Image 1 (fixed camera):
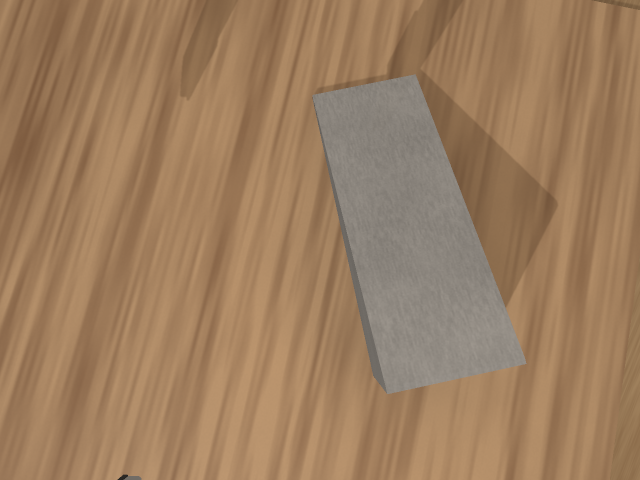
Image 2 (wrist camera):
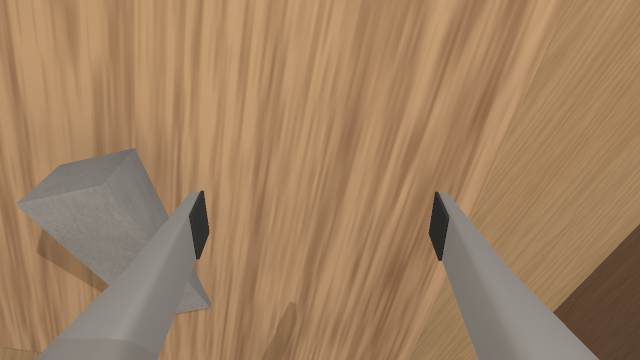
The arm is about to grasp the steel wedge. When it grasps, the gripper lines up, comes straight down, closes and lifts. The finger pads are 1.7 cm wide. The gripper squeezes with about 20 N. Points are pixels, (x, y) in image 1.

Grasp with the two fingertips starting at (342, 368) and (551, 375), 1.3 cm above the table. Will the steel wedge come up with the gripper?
No
